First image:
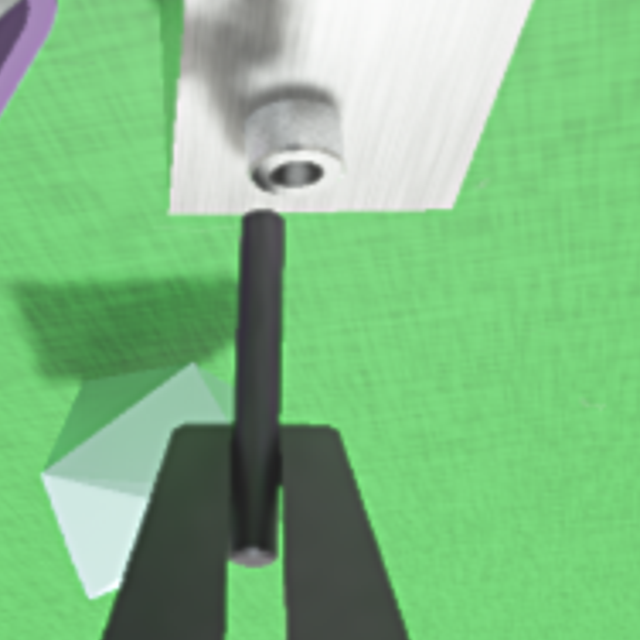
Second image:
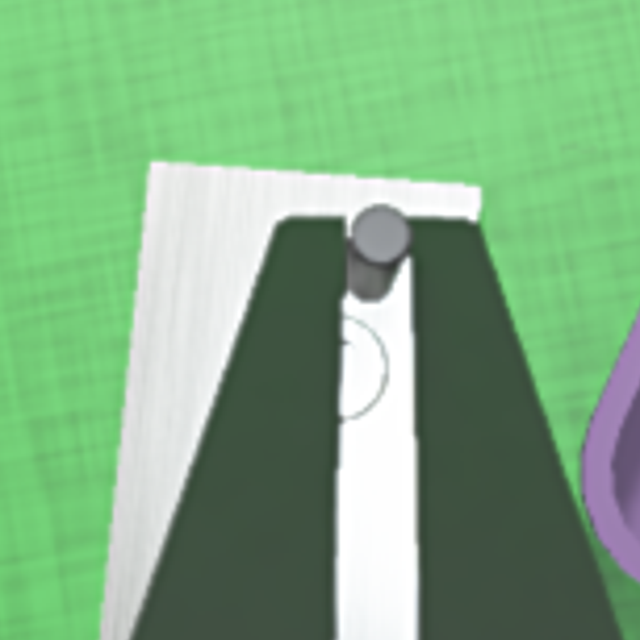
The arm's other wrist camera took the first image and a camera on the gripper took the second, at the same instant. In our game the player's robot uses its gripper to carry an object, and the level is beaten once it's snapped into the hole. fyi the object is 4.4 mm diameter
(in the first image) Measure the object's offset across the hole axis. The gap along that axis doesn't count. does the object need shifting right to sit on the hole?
yes

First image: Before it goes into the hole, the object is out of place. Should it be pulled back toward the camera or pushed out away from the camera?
Pulled back

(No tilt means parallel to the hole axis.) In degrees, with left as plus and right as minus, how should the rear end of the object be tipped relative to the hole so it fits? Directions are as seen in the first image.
-5°

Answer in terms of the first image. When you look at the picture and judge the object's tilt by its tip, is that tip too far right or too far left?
The tip is too far right.

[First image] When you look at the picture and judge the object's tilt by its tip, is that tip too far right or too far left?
The tip is too far right.
